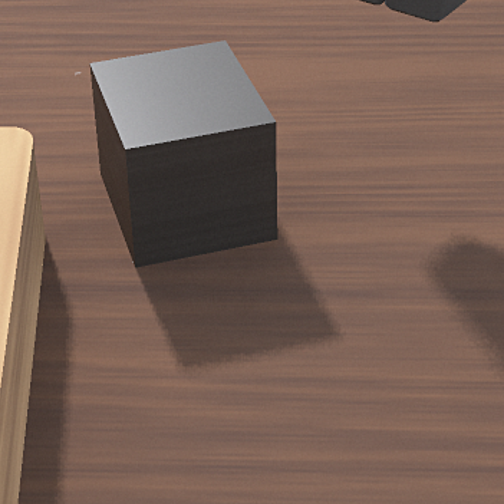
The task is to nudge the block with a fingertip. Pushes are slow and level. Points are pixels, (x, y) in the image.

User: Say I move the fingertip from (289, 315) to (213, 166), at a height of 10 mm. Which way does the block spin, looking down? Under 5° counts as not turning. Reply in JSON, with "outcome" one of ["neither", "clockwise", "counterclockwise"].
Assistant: {"outcome": "counterclockwise"}
